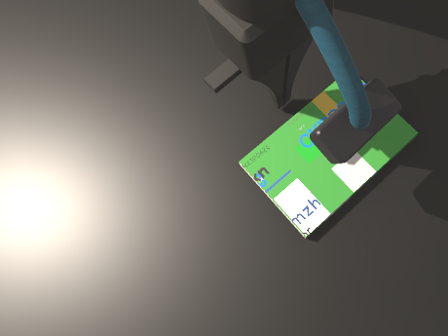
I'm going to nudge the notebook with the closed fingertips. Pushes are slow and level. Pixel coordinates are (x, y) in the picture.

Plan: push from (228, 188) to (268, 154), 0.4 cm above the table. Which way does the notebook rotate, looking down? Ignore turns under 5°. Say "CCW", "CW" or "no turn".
CW
